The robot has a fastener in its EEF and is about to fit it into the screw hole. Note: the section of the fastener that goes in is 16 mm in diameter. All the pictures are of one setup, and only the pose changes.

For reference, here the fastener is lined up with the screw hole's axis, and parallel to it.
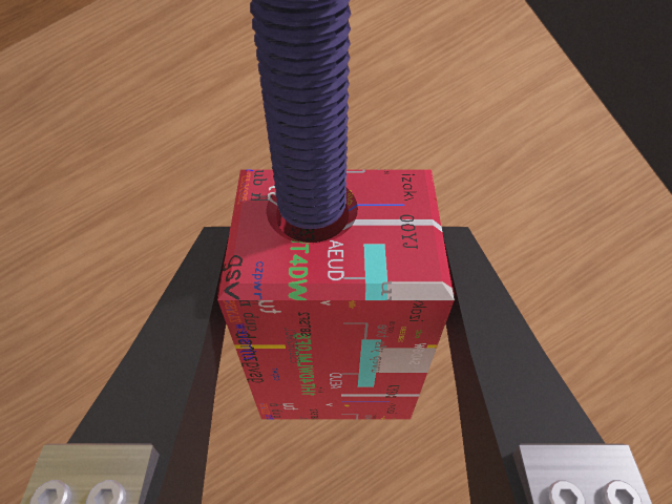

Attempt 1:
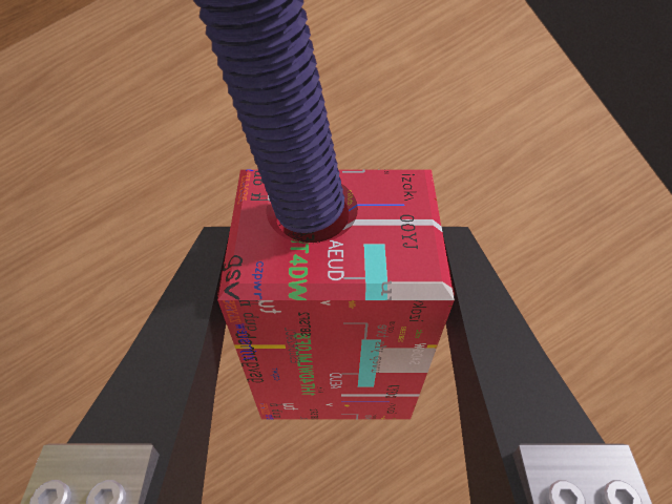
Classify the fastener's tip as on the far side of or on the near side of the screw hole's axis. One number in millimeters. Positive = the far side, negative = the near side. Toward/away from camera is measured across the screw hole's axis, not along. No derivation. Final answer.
-2.9
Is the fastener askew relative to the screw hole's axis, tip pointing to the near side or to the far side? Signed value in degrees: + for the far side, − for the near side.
-1
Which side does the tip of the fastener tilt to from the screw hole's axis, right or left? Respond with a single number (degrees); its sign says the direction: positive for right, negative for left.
9
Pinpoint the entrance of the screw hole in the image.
(312,208)
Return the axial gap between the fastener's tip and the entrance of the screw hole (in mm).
3.5 mm

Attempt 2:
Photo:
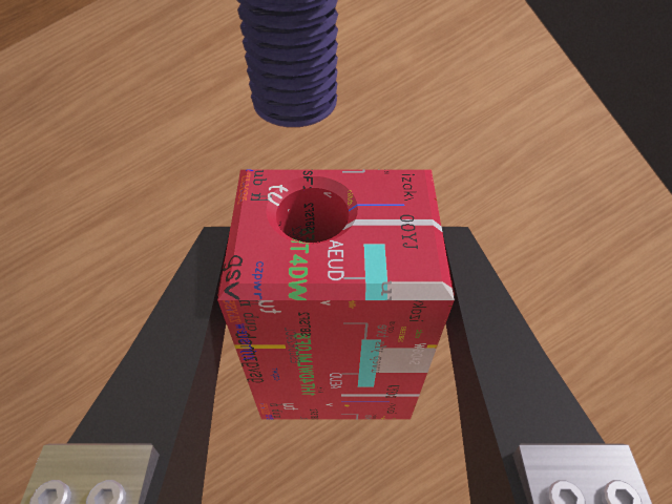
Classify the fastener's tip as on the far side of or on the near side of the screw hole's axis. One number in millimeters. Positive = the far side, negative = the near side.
0.3
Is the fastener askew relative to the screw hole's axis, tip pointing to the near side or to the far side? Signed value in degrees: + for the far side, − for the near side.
-1
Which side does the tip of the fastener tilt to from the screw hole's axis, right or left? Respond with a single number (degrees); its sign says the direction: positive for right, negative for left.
0
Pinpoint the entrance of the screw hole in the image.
(312,208)
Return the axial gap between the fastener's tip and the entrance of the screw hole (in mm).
28.6 mm

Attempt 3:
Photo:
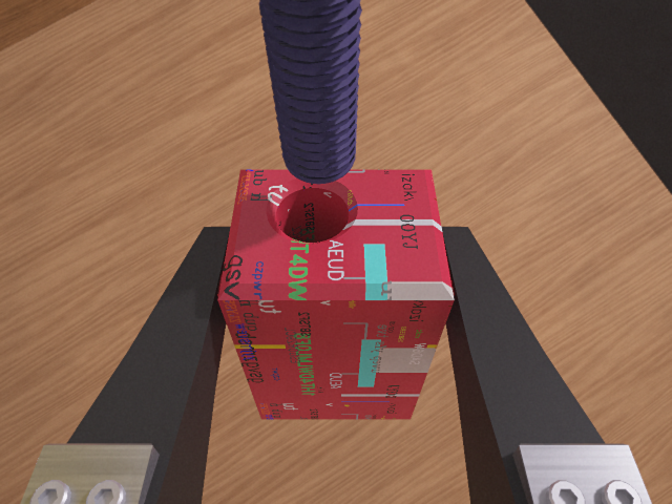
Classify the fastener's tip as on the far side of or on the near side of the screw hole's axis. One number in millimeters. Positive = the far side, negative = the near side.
3.4
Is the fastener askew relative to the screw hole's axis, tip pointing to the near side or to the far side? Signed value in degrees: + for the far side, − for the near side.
7
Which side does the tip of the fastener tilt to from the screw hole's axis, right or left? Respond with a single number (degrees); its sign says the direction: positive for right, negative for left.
1
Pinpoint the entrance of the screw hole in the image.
(312,208)
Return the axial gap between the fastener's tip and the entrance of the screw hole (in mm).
12.4 mm

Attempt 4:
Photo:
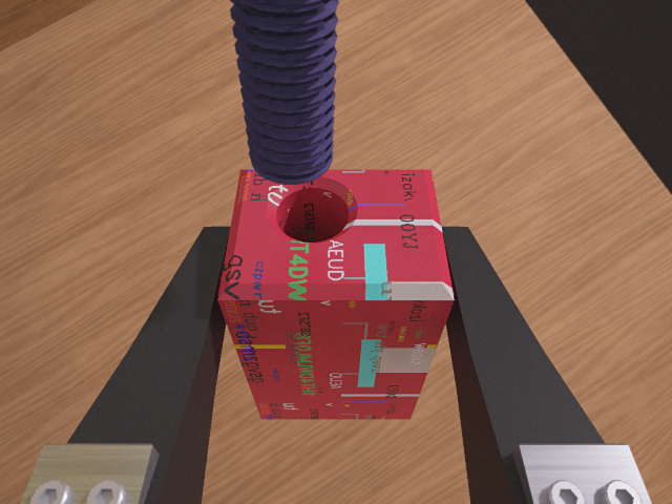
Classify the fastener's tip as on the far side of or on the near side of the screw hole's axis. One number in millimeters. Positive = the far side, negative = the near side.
-6.1
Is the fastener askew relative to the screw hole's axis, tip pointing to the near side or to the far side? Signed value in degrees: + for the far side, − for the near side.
-2
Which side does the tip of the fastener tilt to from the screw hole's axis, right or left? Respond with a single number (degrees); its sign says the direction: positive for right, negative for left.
-2
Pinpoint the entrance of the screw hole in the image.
(312,208)
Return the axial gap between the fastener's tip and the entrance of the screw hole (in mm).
20.7 mm

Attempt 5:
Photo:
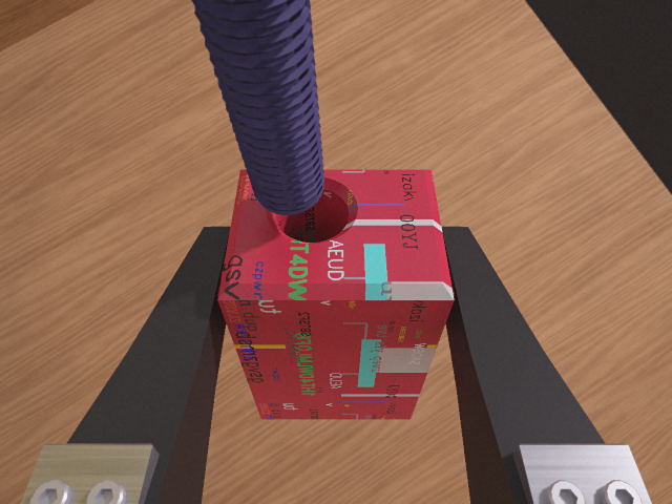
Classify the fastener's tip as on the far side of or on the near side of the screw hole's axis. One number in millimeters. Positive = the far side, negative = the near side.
0.6
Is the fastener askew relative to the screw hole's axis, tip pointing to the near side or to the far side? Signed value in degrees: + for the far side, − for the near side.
11
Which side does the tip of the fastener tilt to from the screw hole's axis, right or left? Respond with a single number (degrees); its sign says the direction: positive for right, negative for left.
3
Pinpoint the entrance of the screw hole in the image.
(312,208)
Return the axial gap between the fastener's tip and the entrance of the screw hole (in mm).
7.0 mm
